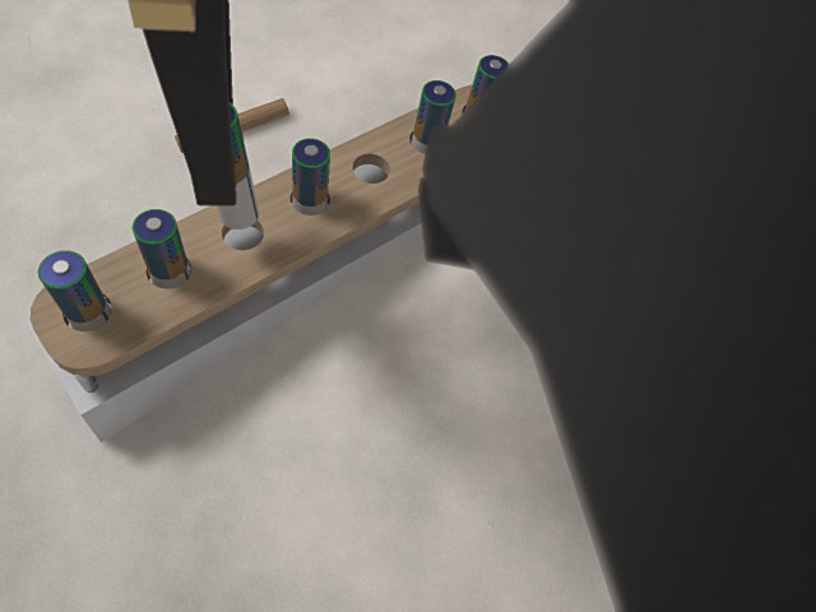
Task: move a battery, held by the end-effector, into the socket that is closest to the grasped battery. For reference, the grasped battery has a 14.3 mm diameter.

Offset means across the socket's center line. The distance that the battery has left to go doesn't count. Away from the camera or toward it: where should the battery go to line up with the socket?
Away from it
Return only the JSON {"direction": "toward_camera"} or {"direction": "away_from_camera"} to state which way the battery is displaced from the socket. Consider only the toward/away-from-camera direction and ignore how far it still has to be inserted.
{"direction": "toward_camera"}
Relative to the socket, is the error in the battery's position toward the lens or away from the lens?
Toward the lens
